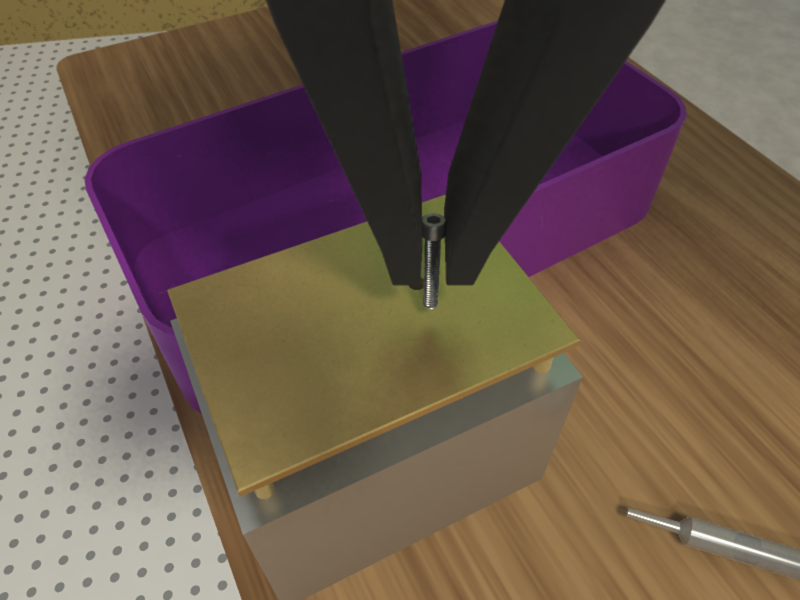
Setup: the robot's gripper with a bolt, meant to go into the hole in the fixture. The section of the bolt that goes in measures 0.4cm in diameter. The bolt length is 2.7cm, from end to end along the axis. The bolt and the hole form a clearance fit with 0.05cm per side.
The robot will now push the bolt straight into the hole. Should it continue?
Not yet. Tilt the bolt's top 8 degrees toward the viewer, pivoting on its tip. Shift the bolt 4 mm to the left and 13 mm away from the viewer. Then push it straight in.
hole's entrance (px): (416, 283)
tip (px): (430, 304)
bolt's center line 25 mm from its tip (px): (433, 227)
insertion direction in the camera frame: [0.00, 0.63, 0.78]
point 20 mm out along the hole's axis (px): (418, 233)
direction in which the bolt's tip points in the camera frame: [0.00, 0.73, 0.68]
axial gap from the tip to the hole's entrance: 7 mm
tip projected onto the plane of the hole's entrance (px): (429, 319)
